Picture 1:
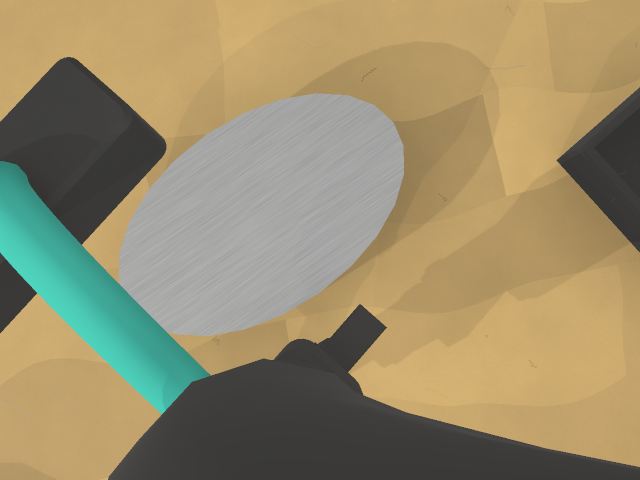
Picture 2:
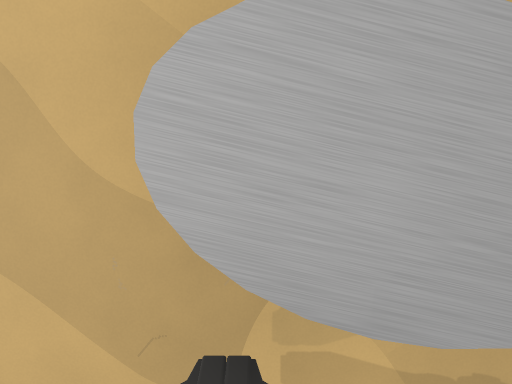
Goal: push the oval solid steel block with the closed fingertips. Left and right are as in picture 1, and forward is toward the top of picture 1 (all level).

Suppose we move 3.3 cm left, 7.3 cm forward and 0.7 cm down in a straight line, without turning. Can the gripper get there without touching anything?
No.
